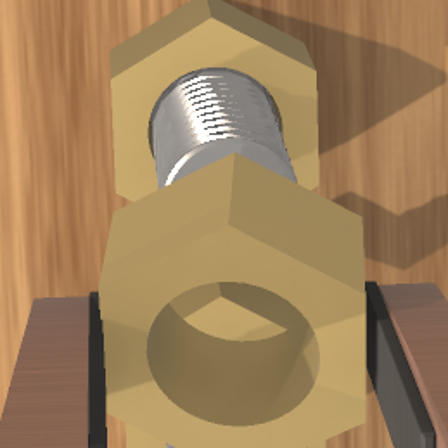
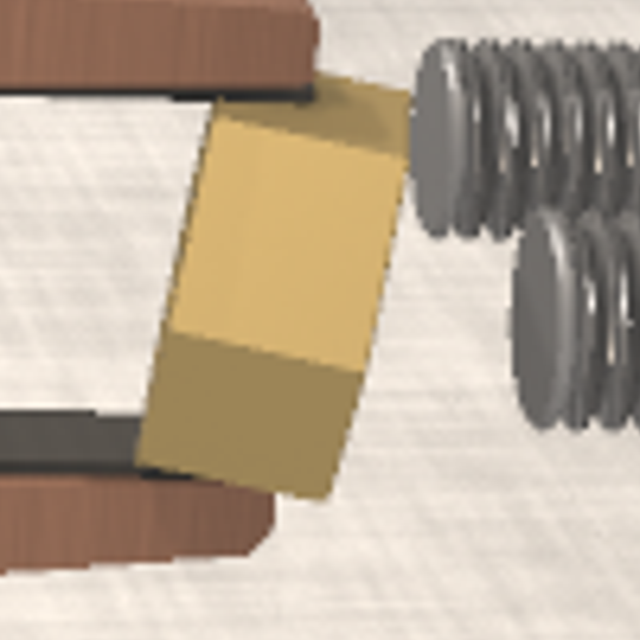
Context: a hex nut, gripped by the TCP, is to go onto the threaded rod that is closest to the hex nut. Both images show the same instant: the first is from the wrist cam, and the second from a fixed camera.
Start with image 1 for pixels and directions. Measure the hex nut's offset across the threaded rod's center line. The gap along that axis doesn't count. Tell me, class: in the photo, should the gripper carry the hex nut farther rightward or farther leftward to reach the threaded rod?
It should carry it farther rightward.

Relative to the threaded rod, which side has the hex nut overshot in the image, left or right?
Left

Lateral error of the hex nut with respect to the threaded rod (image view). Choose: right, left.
Left

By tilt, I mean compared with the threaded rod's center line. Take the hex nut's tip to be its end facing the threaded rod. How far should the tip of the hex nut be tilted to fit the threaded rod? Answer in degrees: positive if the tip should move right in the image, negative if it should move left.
-9°

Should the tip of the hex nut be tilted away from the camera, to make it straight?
Yes

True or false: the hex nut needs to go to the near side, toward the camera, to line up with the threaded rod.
True
